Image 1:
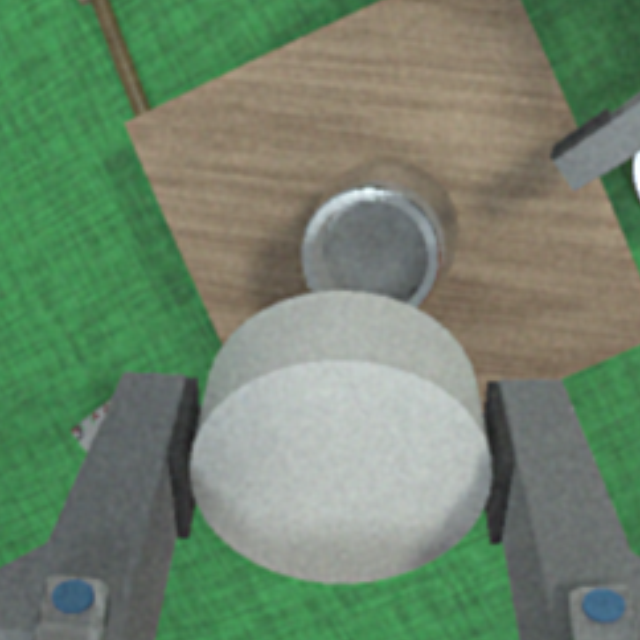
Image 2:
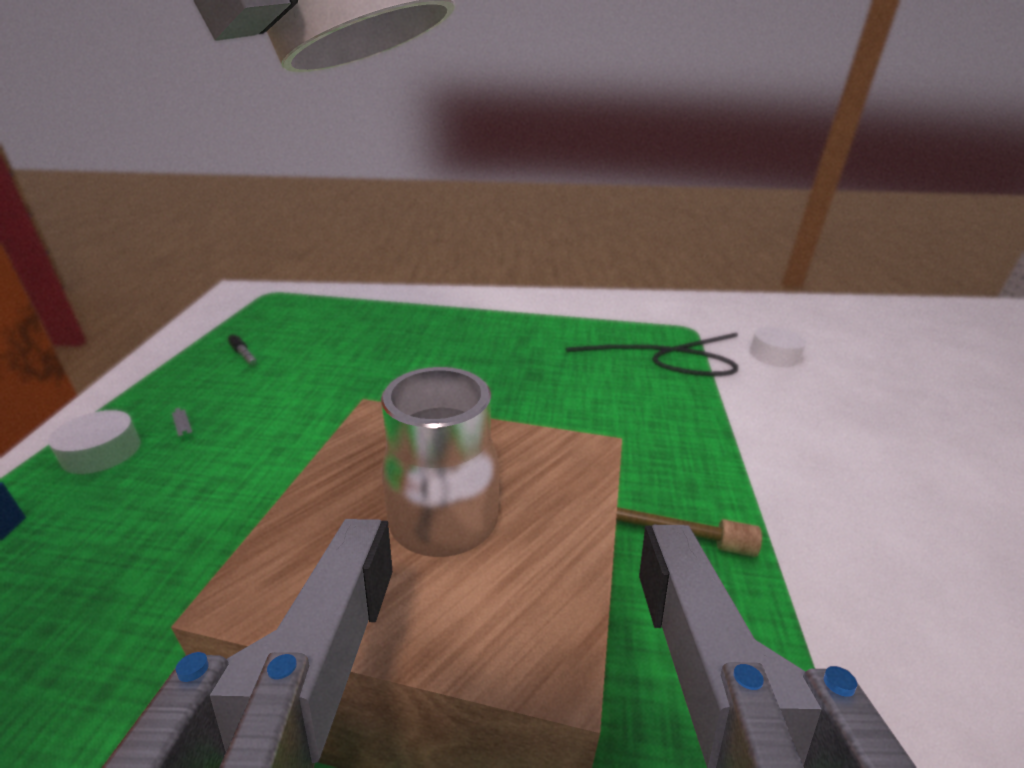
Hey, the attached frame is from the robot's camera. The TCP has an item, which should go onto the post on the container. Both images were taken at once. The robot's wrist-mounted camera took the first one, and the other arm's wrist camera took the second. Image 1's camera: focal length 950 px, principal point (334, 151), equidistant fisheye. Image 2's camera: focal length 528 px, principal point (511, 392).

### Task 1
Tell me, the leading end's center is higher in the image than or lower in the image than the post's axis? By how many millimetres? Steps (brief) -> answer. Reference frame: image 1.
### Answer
Leading end at (342, 406), post at (369, 257)
Gap along the axis ≈ 94.5 mm
Pushed straight on, it lands at (396, 287)
Its miss has a component of 29.2 px down in the image
Scale that way ≈ 3.99 px/mm
Offset = 29.2 / 3.99 = 7.3 mm
Final answer: 7.3 mm lower
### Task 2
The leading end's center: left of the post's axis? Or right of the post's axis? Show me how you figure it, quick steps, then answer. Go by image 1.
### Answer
Leading end at (342, 406), post at (369, 257)
Gap along the axis ≈ 94.5 mm
Pushed straight on, it lands at (396, 287)
Its miss has a component of 27.0 px right
Scale that way ≈ 4.04 px/mm
Offset = 27.0 / 4.04 = 6.7 mm
Final answer: Right
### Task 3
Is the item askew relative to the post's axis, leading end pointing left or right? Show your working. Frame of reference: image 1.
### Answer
Leading end at (342, 406)
10 mm back along its center line: (341, 448)
If it were straight, that would be at (331, 428)
The difference has a component of 8.8 px right
At about 7.07 px/mm, that's 8.8 / 7.07 = 1.2 mm
Its tail end leans asin(1.2 / 10) = 7° that way, so its leading end points left
Final answer: Left
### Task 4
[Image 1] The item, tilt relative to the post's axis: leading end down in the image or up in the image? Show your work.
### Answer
Leading end at (342, 406)
10 mm back along its center line: (341, 448)
If it were straight, that would be at (331, 428)
The difference has a component of 21.3 px down in the image
At about 6.6 px/mm, that's 21.3 / 6.6 = 3.2 mm
Its tail end leans asin(3.2 / 10) = 19° that way, so its leading end points up in the image
Final answer: Up
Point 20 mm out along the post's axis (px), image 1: (359, 271)
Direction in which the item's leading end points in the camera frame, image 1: [0.02, -0.37, 0.93]
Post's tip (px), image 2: (436, 393)
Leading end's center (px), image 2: (370, 39)
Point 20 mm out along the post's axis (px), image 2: (433, 337)
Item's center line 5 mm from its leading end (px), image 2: (360, 13)
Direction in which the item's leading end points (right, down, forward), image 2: [0.31, 0.85, 0.43]
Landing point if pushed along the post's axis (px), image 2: (405, 394)
